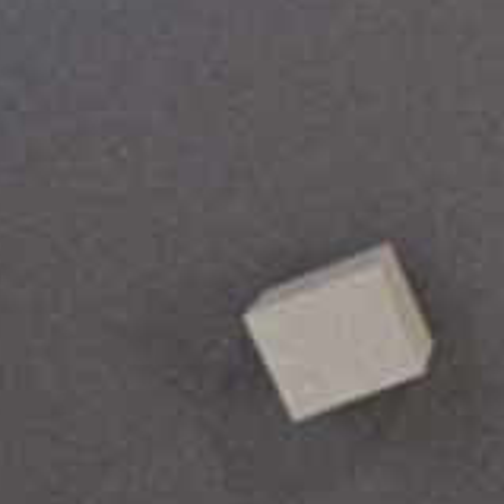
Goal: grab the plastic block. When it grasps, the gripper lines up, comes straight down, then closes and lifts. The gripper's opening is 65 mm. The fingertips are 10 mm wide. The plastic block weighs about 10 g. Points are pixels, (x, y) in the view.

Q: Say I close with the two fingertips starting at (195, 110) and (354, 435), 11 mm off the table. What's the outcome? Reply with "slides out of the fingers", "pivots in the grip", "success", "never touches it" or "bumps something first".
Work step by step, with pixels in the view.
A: Way in: clear.
The fingers overlap it by 10 mm from their tips.
Width at the pads: 21 mm
Once gripped, the pads press on it head-on.
Weight: about 10 g
Center of mass: (342, 331), 7 mm horizontally from the middle of where it's gripped
The pads can hold that.
Answer: success
